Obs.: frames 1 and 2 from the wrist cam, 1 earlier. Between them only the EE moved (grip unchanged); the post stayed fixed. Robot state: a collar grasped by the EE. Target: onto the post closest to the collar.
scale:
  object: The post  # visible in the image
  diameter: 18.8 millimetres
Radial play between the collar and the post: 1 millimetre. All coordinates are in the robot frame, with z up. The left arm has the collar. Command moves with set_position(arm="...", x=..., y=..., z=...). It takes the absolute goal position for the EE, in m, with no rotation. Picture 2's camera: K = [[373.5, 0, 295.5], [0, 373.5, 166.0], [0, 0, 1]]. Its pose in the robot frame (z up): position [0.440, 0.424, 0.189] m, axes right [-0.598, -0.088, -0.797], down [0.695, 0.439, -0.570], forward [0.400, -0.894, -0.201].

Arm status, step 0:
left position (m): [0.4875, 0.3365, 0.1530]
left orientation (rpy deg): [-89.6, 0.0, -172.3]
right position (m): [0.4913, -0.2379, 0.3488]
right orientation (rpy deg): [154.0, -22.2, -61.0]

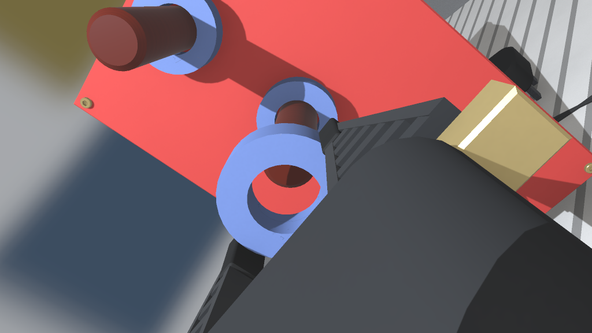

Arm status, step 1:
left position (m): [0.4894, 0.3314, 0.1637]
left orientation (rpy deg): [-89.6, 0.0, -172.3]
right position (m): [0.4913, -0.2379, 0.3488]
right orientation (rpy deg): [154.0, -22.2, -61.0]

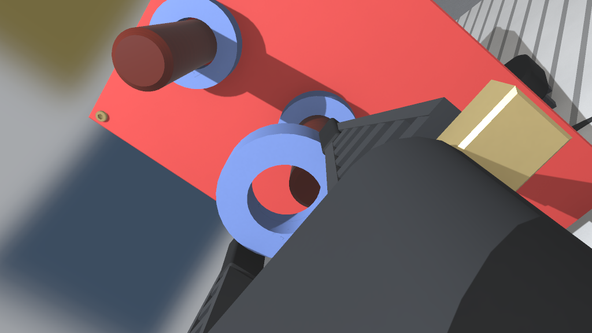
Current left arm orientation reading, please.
[-89.6, 0.0, -172.3]
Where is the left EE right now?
[0.4894, 0.3314, 0.1637]
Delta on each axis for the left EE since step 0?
[0.0019, -0.0051, 0.0107]
